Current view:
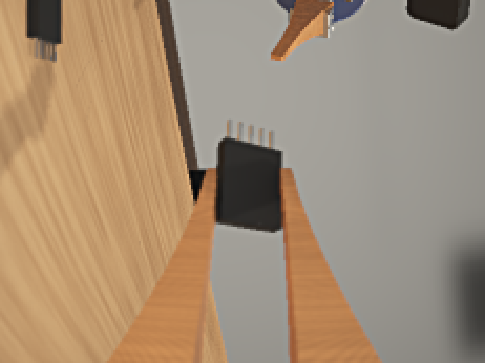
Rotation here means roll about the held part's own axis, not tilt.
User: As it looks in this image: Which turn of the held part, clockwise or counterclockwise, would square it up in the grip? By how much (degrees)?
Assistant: 30° counterclockwise
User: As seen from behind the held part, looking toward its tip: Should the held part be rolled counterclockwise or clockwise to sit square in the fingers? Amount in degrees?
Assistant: 30° counterclockwise
